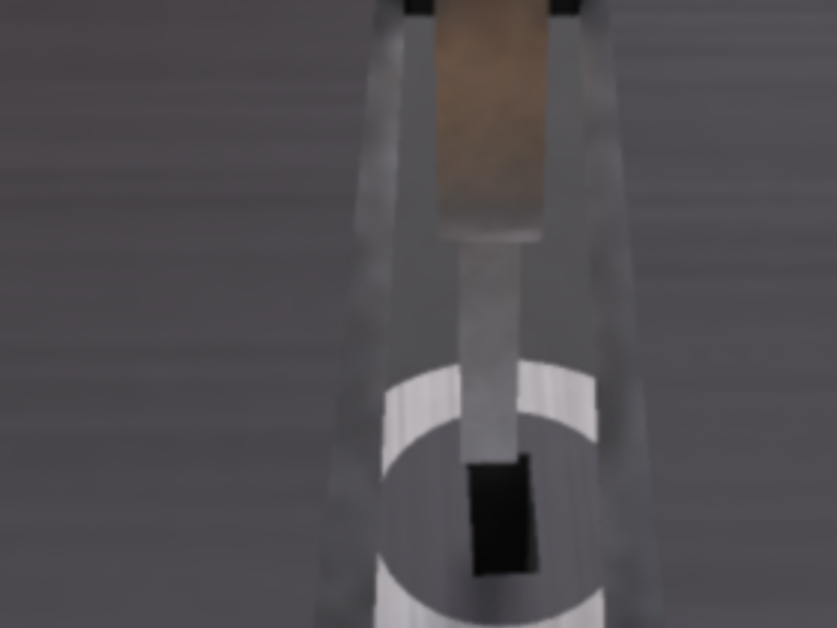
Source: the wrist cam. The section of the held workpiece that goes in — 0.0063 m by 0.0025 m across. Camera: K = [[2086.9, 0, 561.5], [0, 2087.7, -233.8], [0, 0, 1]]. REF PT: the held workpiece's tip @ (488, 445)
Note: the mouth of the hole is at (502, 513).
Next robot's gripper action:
Tilt the held workpiece's upper end 2 degrees away from the camera, pivoting on its lower end. Roll it 3 degrees counterclockwise, as seen from its upper end. Shift the held workpiece 1 mm right. Then push it straight in.
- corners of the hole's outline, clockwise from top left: (466, 456), (530, 453), (540, 573), (472, 577)
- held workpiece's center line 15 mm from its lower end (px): (489, 215)
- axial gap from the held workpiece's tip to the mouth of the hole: 5 mm
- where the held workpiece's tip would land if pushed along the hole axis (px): (488, 511)
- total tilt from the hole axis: 2 degrees
